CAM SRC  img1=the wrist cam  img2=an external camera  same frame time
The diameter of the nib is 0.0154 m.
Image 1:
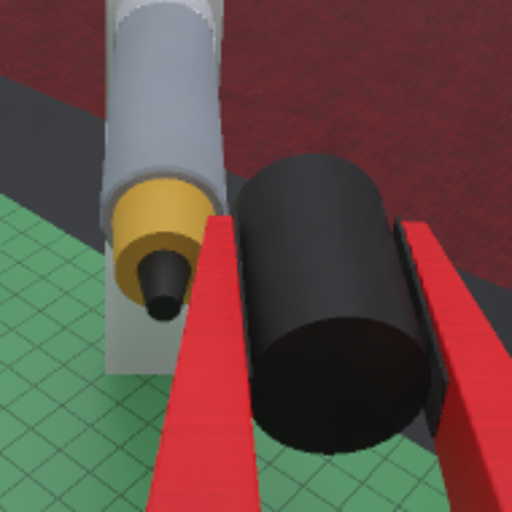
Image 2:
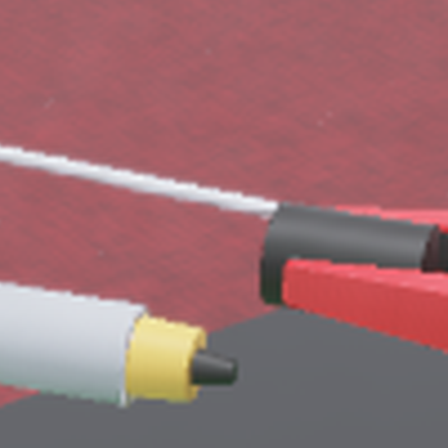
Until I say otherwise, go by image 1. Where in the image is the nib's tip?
(163, 308)
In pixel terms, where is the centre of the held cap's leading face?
(307, 216)
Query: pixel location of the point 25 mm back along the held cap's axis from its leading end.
(333, 354)
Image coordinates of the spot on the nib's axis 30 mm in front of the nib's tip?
(163, 490)
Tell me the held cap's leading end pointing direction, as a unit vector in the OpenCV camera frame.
[-0.07, -0.48, 0.88]
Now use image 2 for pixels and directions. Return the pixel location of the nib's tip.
(235, 372)
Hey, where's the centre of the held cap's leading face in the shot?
(272, 253)
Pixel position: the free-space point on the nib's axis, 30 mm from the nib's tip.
(389, 398)
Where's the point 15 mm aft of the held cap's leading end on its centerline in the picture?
(349, 264)
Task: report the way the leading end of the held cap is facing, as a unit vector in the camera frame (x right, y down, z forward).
[-0.93, -0.21, 0.31]
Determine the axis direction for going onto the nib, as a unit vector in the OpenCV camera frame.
[-0.93, -0.21, 0.31]
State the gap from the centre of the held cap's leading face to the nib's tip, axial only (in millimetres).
1 mm
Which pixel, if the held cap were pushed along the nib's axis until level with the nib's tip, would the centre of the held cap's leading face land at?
(265, 252)
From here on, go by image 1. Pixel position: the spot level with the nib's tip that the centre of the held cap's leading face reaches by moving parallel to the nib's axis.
(306, 209)
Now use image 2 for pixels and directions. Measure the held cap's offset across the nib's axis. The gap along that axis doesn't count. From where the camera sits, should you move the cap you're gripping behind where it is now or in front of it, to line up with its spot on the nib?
In front
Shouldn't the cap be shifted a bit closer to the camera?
Yes
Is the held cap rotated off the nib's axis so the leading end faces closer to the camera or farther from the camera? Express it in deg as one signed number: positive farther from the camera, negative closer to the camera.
0
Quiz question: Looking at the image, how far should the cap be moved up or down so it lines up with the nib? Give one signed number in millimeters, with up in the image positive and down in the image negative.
-23 mm
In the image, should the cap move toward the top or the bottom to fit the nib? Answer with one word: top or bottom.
bottom
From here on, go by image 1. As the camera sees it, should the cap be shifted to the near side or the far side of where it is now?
the far side
